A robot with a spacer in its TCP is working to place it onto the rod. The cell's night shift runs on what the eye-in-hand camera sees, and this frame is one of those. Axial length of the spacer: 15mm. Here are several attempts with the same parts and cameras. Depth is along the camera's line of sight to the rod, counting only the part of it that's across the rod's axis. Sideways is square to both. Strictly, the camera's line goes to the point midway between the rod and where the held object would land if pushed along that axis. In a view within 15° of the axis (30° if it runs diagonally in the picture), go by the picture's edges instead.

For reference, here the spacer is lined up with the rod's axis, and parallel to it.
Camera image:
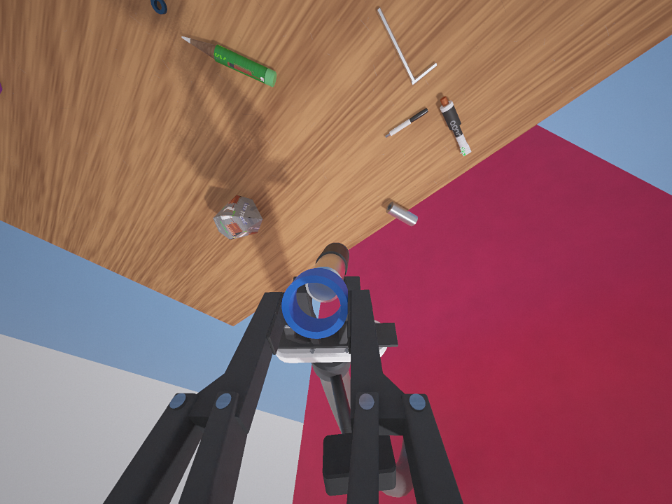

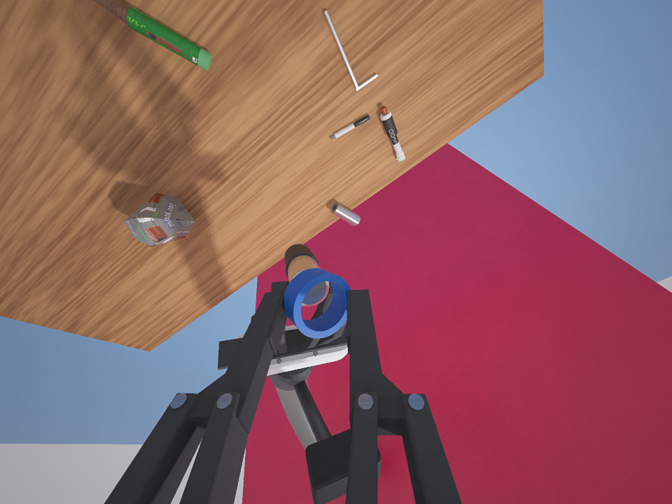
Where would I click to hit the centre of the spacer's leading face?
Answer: (312, 297)
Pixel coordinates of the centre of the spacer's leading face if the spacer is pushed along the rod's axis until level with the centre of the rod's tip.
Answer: (309, 289)
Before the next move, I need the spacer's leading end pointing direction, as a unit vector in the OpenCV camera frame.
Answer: [-0.52, -0.14, 0.84]

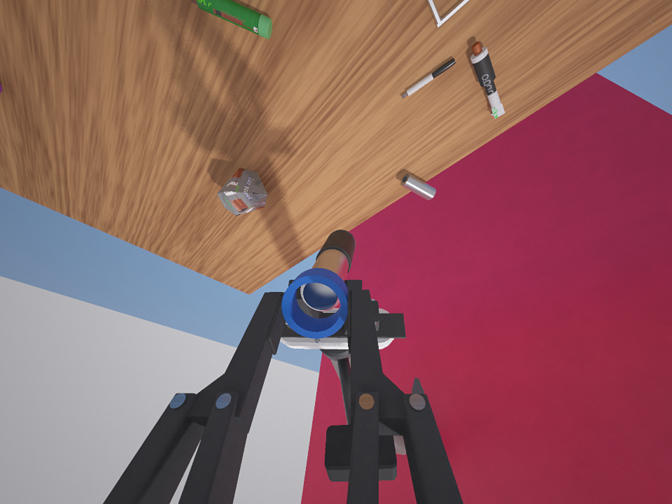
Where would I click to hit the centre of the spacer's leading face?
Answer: (319, 296)
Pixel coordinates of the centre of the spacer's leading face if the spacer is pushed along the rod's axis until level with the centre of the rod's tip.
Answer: (320, 294)
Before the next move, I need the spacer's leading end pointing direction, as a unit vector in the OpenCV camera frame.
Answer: [0.06, -0.17, 0.98]

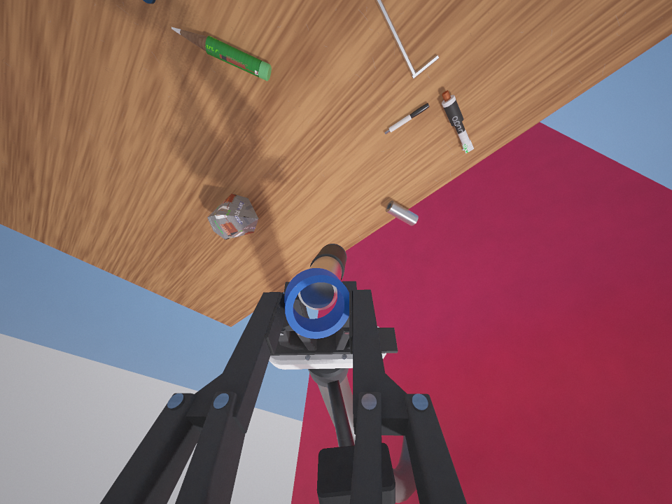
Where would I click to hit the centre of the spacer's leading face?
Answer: (315, 296)
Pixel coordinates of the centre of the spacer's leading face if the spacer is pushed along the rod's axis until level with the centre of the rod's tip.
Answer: (317, 292)
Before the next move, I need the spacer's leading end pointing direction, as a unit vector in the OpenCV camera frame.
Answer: [-0.25, -0.16, 0.96]

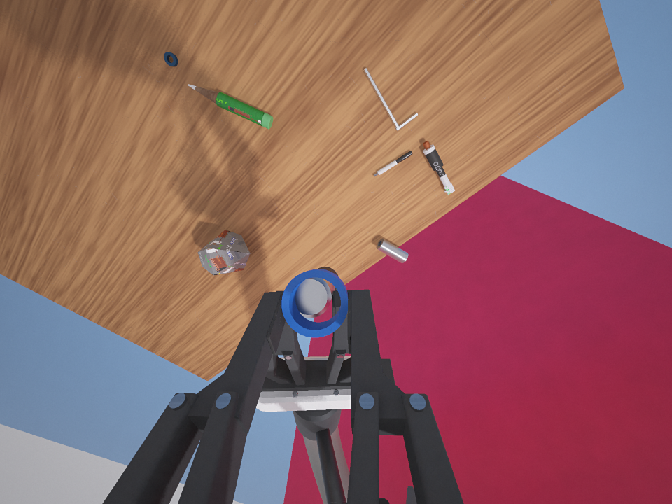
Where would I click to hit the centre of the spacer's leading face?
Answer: (318, 298)
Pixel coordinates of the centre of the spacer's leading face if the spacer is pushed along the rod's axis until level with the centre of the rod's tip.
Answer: (318, 298)
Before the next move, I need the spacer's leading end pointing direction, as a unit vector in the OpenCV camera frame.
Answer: [0.02, 0.04, 1.00]

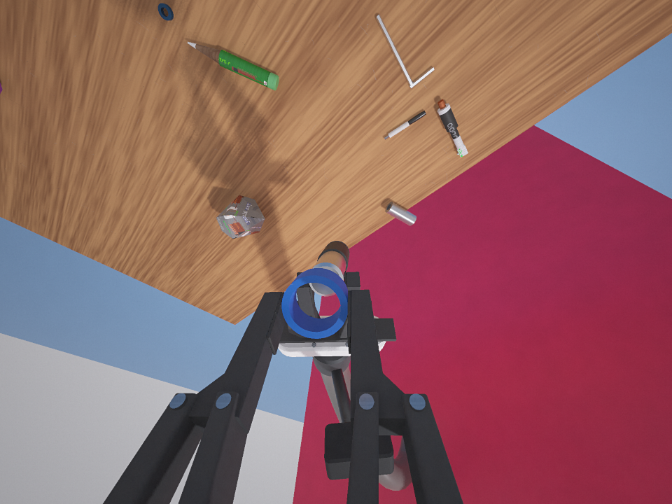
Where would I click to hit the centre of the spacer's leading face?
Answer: (319, 296)
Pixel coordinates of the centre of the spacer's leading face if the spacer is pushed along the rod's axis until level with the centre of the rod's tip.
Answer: (325, 280)
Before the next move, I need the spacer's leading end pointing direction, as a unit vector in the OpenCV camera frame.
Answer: [0.06, -0.17, 0.98]

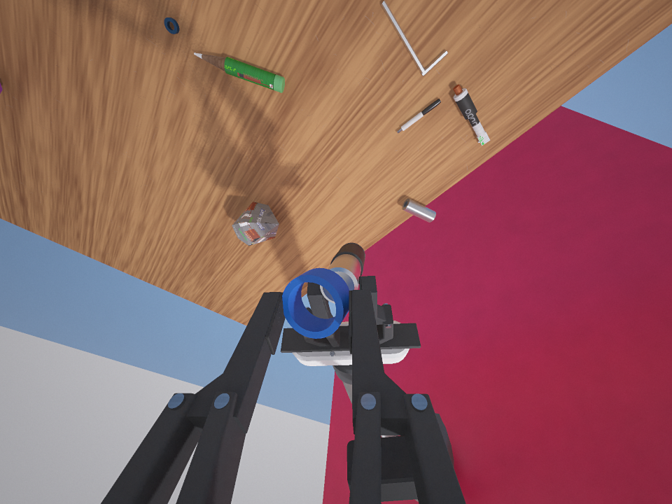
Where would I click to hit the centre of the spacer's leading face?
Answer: (322, 296)
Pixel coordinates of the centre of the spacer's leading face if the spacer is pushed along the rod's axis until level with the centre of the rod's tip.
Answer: (327, 287)
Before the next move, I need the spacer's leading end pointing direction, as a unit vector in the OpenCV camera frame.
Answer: [0.29, -0.16, 0.94]

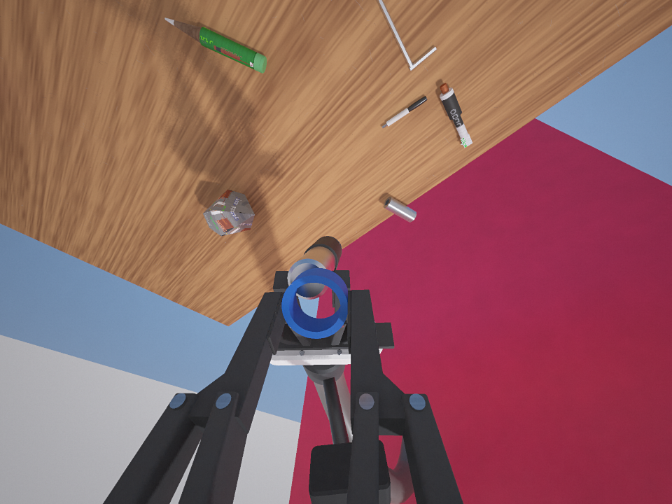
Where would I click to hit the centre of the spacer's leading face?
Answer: (319, 296)
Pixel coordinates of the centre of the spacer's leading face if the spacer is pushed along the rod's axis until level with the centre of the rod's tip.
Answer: (319, 295)
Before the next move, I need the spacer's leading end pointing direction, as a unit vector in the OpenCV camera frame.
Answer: [0.06, -0.17, 0.98]
